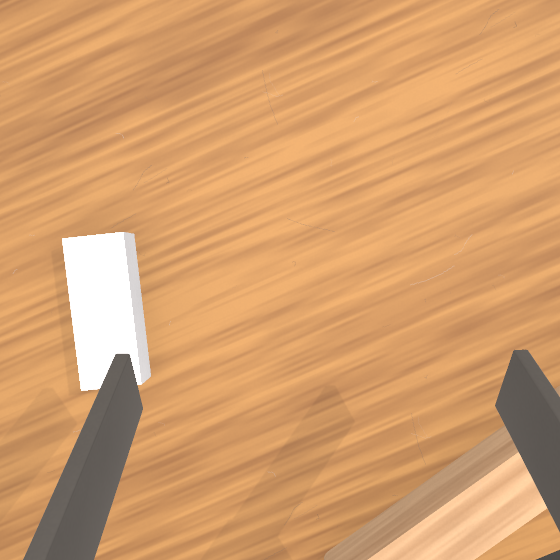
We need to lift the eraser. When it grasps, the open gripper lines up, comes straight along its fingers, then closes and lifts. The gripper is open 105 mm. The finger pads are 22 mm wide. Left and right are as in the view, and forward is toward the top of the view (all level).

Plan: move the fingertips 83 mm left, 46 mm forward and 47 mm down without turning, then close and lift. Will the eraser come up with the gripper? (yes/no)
yes

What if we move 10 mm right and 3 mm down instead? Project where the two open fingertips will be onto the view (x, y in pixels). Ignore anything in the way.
(174, 378) and (531, 374)

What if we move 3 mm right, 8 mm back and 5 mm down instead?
(153, 402) and (503, 399)

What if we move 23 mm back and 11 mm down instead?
(150, 443) and (483, 440)

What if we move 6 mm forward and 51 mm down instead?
(179, 332) and (442, 329)

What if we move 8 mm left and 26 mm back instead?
(111, 468) and (472, 465)
